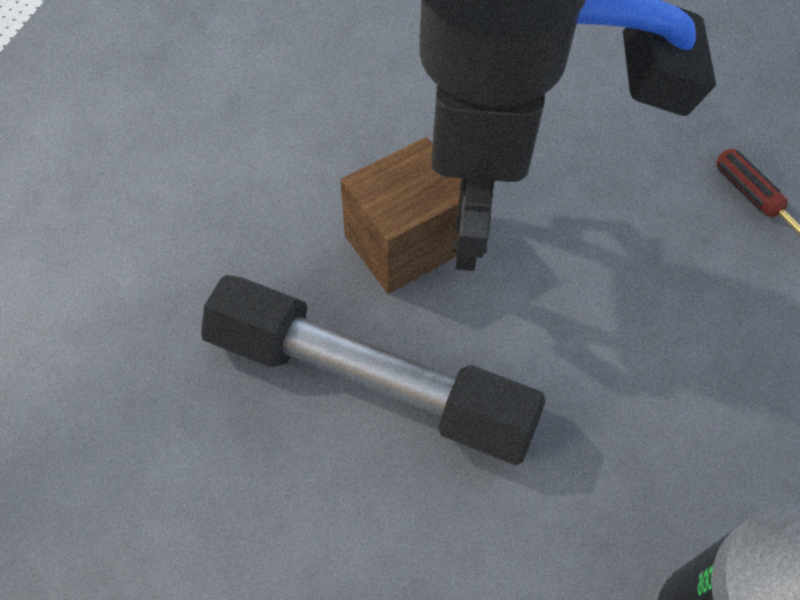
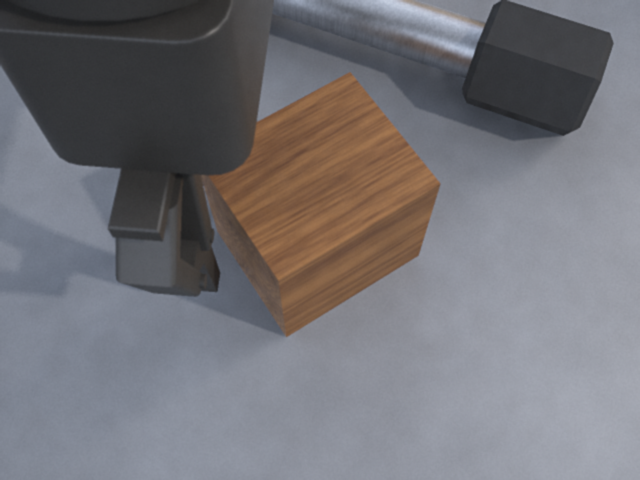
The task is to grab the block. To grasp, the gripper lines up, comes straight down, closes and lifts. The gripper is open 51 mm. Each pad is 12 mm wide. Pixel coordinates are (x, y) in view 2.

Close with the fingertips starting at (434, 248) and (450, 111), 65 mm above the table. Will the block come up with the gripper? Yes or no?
No
